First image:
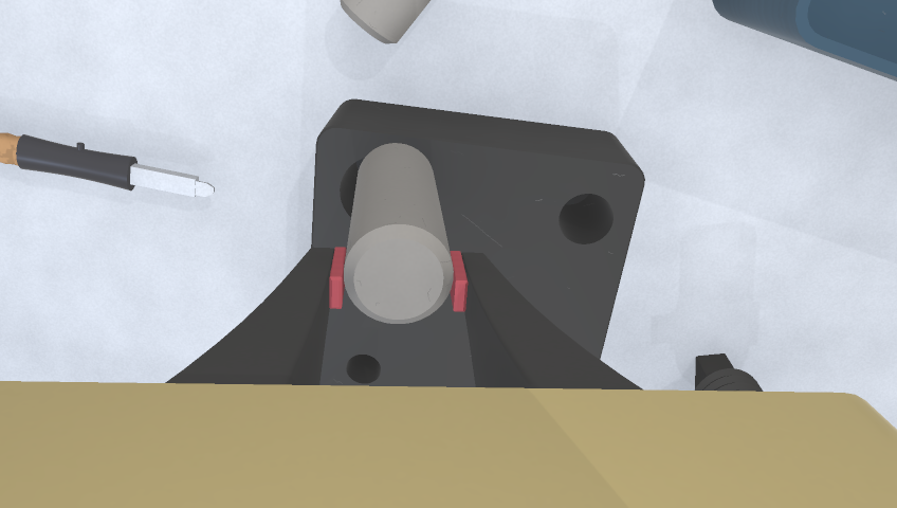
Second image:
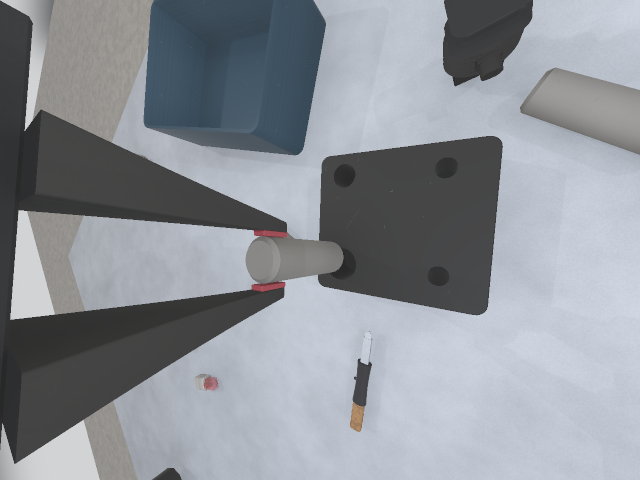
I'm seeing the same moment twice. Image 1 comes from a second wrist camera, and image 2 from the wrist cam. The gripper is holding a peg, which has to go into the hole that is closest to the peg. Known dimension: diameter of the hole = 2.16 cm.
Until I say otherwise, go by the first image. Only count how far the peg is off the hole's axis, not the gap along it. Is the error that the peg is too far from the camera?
No
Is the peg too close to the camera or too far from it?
Too close
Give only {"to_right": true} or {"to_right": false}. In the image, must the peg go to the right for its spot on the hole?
{"to_right": false}
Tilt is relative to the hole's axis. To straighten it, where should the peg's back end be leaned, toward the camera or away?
It should be leaned away from the camera.
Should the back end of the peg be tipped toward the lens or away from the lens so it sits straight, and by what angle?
Away from the lens, 3°
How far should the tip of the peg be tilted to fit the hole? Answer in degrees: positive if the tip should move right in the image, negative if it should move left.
+5°
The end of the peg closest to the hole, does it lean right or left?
It leans left.
